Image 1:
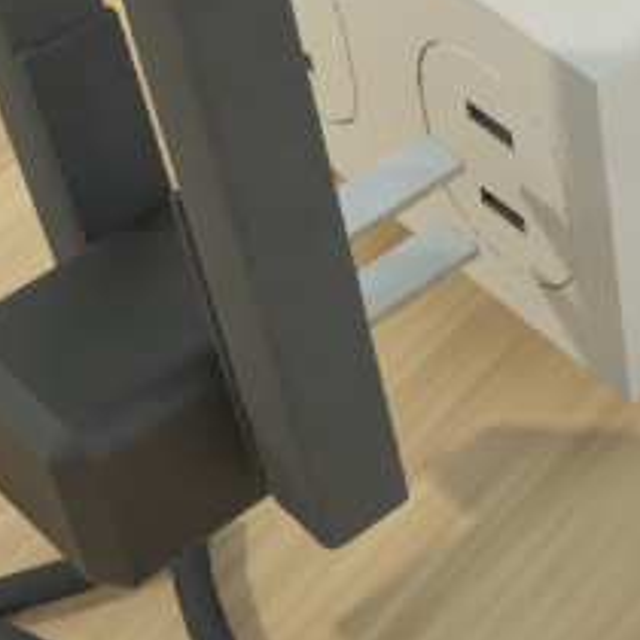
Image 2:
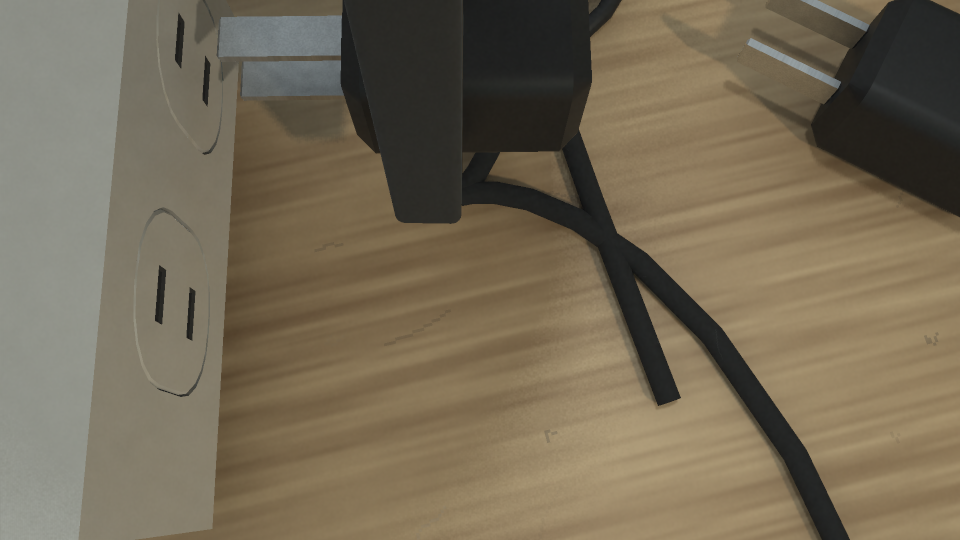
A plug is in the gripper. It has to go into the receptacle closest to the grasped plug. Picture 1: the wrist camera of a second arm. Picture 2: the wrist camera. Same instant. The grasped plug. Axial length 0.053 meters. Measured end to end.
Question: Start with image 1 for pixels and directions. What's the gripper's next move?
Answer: It's lined up and straight, so guide it straight in.
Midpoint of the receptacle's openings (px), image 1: [496, 168]
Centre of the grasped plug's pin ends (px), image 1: [455, 193]
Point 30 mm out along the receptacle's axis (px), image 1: [266, 318]
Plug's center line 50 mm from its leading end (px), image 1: [45, 459]
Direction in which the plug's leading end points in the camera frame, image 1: [0.69, -0.52, 0.51]
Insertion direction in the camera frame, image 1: [0.69, -0.52, 0.51]
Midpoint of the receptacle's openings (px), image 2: [193, 62]
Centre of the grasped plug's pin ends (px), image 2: [230, 60]
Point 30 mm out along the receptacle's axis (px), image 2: [392, 59]
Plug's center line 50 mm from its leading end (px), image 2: [562, 57]
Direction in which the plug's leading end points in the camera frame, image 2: [-1.00, 0.01, -0.01]
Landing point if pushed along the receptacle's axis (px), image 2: [193, 61]
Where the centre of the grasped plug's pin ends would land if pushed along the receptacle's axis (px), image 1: [496, 167]
